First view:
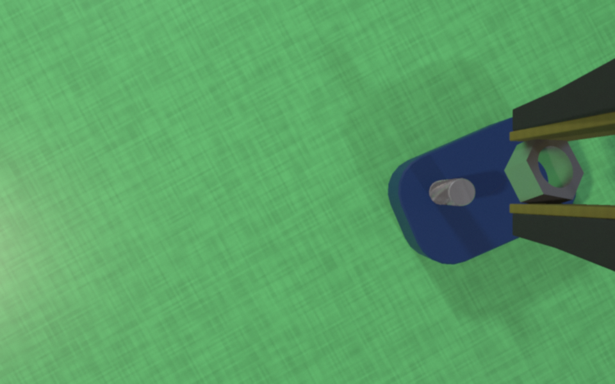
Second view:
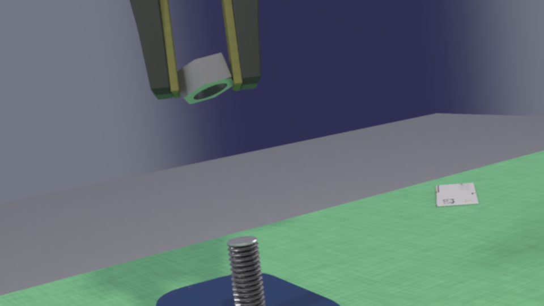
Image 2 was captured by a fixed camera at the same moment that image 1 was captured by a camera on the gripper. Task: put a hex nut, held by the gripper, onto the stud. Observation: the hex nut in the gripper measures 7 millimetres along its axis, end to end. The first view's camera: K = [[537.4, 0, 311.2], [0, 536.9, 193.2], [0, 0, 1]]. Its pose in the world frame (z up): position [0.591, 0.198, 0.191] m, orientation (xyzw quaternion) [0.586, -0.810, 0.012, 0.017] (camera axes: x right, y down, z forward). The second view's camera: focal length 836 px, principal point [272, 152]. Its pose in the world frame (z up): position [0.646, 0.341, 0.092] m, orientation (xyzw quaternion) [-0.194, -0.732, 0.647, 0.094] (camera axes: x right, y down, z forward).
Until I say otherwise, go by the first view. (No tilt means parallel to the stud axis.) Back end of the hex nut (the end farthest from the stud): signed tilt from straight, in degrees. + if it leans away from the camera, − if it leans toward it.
19°

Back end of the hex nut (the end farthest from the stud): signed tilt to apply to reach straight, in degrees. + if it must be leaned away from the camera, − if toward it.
-19°

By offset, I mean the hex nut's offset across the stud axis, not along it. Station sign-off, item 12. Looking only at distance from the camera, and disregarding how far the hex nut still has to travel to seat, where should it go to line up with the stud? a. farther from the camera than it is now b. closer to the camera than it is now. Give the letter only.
b

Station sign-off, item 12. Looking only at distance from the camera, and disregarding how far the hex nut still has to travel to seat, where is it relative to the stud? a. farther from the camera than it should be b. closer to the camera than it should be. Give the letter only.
a

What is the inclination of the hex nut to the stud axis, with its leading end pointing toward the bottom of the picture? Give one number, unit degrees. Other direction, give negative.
+15

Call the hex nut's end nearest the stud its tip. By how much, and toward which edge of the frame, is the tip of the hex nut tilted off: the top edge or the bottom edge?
15° toward the bottom edge
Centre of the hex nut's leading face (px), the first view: [531, 176]
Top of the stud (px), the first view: [462, 192]
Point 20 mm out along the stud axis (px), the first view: [488, 191]
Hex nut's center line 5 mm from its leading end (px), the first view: [549, 169]
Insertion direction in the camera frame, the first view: [-0.04, 0.00, 1.00]
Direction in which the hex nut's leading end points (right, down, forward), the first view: [-0.35, 0.26, 0.90]
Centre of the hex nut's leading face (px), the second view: [210, 91]
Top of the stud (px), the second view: [242, 239]
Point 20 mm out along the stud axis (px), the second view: [232, 160]
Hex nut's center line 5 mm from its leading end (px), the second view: [202, 73]
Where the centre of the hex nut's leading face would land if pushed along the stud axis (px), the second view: [228, 238]
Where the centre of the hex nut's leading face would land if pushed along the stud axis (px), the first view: [472, 180]

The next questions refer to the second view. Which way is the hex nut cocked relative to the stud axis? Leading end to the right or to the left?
Right
